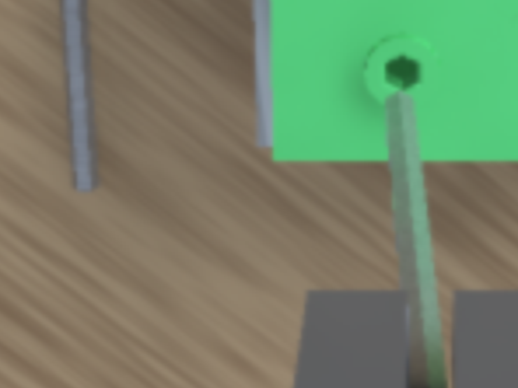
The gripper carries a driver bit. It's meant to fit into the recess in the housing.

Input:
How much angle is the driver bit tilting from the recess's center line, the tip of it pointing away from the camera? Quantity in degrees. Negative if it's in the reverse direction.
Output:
-3

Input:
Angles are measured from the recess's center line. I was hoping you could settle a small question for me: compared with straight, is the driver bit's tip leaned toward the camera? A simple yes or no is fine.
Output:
Yes

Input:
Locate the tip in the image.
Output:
(399, 104)

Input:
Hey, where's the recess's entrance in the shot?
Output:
(402, 73)

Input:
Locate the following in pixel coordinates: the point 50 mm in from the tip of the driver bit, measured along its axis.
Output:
(421, 327)

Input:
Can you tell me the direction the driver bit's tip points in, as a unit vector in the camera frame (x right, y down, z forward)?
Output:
[-0.05, -0.34, 0.94]

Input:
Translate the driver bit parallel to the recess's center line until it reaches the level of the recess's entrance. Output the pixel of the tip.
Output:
(398, 77)
